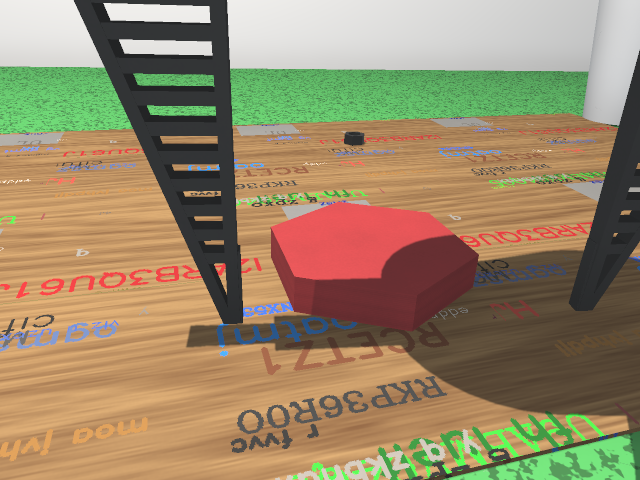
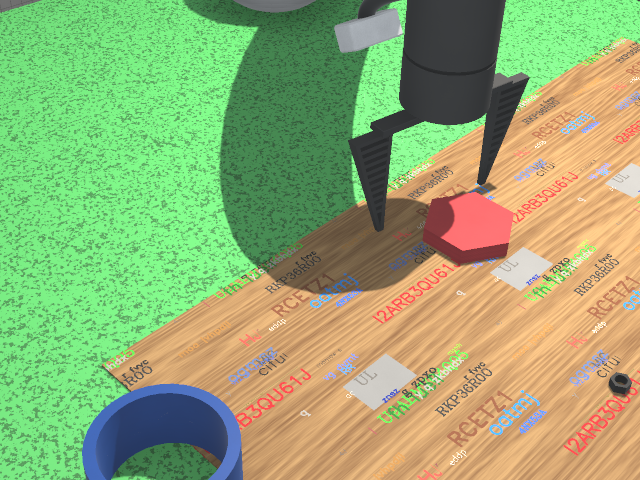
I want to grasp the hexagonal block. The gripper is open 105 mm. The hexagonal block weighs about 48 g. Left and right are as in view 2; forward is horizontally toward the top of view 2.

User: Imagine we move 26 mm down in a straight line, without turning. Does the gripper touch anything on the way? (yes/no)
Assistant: yes
